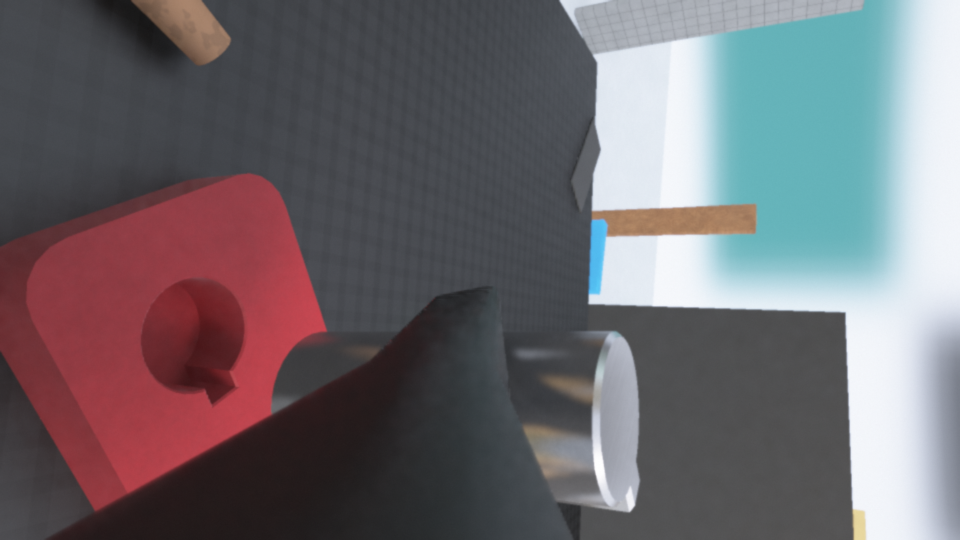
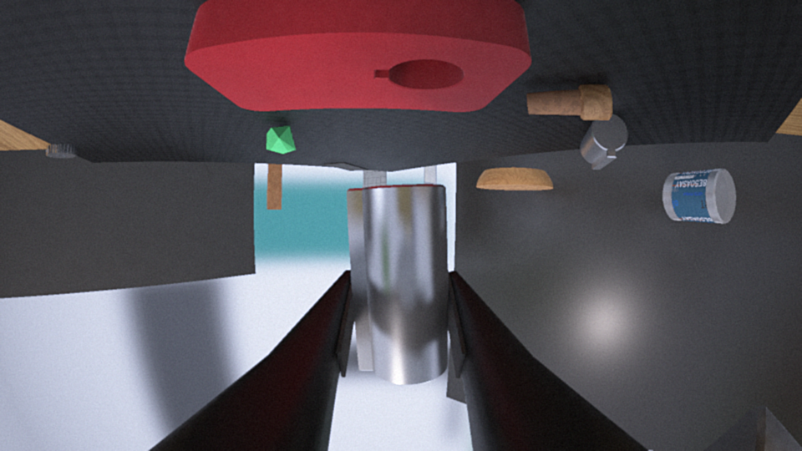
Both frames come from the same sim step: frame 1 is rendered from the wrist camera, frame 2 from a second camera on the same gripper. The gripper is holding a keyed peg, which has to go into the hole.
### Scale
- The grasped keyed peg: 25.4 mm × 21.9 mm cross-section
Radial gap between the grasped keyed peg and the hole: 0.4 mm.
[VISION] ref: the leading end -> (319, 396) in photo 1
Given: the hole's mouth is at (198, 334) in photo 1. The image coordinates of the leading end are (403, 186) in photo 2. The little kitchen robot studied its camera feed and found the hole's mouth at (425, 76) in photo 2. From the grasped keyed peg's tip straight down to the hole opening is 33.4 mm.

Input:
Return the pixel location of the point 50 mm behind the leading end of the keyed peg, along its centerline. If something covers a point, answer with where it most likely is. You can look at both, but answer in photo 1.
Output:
(612, 416)
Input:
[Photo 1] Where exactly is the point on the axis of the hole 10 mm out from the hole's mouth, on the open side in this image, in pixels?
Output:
(233, 337)
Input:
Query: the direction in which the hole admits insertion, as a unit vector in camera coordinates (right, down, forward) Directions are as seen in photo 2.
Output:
[0.01, -1.00, -0.06]
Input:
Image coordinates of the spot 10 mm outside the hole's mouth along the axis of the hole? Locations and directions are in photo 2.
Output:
(426, 107)
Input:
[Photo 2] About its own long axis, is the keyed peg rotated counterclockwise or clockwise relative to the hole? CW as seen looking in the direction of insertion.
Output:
counterclockwise
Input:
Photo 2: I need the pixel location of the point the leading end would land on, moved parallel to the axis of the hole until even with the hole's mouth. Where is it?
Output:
(404, 67)
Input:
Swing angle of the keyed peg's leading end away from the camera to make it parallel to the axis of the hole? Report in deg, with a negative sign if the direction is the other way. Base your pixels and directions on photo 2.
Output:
1
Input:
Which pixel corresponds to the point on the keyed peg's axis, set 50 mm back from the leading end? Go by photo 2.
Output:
(409, 362)
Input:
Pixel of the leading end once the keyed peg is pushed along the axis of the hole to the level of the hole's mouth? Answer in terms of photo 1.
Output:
(188, 378)
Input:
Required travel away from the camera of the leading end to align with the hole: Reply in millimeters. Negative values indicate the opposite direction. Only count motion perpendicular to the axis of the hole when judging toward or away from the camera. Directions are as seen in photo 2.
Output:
6.4
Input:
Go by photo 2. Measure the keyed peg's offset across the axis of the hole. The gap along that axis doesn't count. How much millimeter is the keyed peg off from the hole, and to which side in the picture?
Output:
6.0 mm to the left
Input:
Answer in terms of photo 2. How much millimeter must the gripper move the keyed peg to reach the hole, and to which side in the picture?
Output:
6.0 mm to the right
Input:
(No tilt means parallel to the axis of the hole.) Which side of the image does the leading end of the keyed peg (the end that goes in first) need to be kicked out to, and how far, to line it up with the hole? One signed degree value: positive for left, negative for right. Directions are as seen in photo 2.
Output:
-3°
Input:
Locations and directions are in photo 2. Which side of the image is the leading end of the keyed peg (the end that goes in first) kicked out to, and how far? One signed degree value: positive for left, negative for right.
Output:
3°
